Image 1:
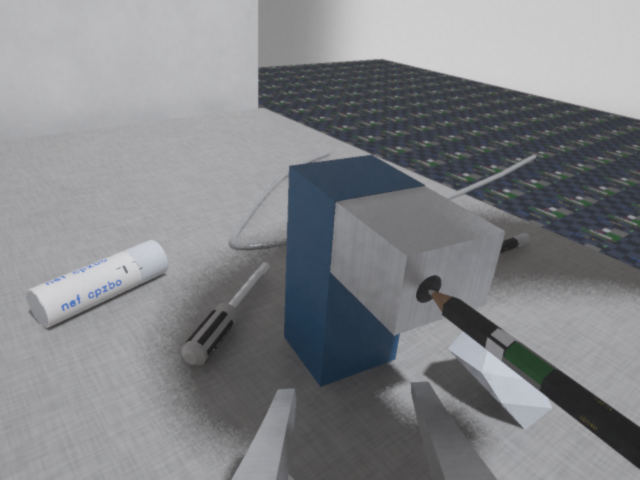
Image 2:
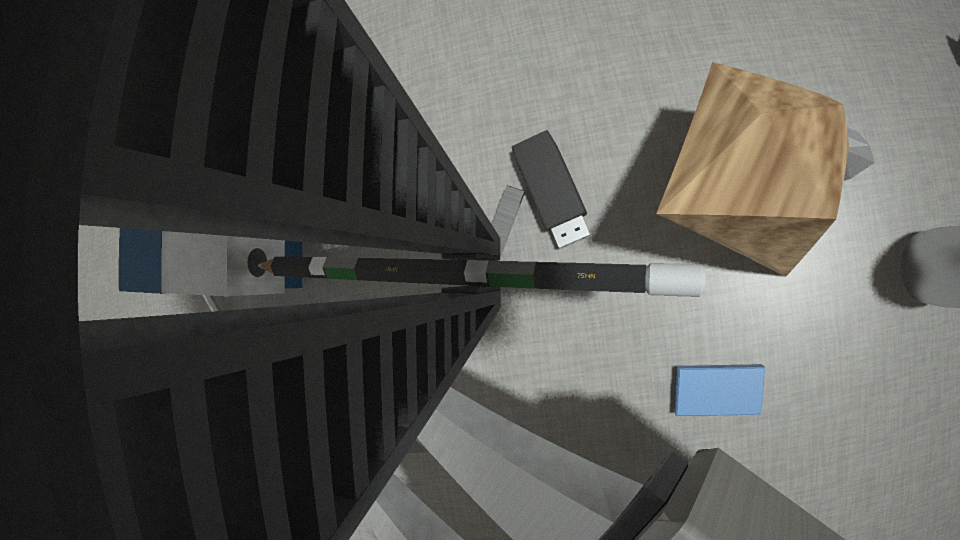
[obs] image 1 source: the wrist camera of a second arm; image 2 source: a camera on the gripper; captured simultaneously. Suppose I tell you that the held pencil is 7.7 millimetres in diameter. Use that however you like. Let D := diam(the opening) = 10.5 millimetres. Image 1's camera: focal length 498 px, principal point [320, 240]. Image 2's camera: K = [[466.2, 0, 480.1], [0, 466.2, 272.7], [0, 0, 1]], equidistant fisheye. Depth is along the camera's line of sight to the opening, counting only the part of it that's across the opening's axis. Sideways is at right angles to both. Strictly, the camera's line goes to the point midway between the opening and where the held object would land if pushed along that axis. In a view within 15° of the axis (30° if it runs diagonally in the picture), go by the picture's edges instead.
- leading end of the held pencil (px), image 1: [429, 290]
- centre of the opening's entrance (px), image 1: [428, 289]
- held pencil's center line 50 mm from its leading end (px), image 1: [560, 388]
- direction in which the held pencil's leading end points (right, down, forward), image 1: [-0.46, -0.39, 0.80]
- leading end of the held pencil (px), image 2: [258, 265]
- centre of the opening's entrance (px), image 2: [257, 262]
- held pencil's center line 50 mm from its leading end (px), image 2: [369, 269]
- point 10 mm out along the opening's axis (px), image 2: [277, 262]
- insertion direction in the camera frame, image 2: [-0.95, 0.00, 0.31]
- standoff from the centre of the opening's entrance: 1.2 mm
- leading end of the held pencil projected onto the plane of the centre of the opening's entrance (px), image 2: [256, 265]
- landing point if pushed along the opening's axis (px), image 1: [426, 288]
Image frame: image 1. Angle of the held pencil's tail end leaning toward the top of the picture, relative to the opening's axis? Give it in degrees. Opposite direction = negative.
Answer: 2
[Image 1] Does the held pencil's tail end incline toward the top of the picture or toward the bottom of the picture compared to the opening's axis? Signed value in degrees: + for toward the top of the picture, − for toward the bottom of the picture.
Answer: 2
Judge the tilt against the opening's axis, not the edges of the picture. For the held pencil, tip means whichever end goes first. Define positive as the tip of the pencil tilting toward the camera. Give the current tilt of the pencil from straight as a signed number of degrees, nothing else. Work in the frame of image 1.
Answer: -4
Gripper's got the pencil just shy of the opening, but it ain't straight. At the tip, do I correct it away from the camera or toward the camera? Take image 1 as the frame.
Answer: Toward
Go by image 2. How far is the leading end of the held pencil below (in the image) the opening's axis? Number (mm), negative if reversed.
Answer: 1.0
